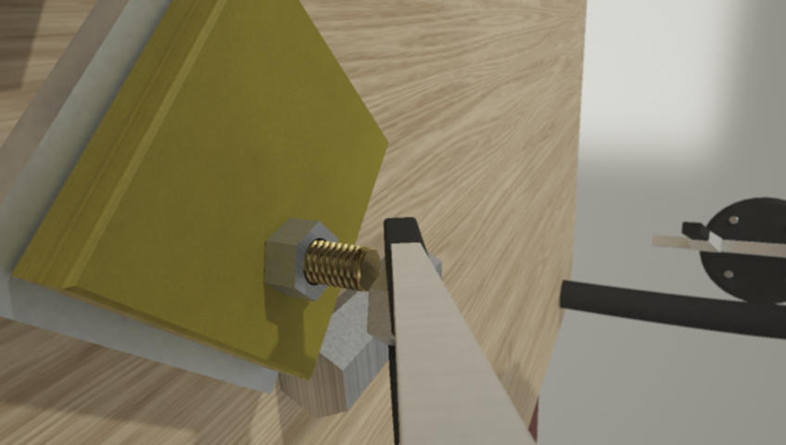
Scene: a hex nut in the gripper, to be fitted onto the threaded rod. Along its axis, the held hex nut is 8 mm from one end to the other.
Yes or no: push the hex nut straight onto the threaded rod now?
No. Shift the hex nut 6.2 mm toward the top of the picture and 3.1 mm toward the viewer. Then push it straight on.
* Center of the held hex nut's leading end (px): [385, 302]
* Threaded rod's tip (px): [370, 270]
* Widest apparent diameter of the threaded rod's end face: 45 px
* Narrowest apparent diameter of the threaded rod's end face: 21 px
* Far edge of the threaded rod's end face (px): [380, 272]
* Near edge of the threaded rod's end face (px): [360, 267]
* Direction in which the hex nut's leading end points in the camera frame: [-0.89, -0.10, 0.44]
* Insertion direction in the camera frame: [-0.89, -0.10, 0.44]
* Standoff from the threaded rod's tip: 3.3 mm
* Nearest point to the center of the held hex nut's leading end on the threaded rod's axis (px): [384, 272]
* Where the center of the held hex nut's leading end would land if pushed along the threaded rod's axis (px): [372, 299]
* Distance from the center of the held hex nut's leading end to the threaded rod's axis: 6.9 mm
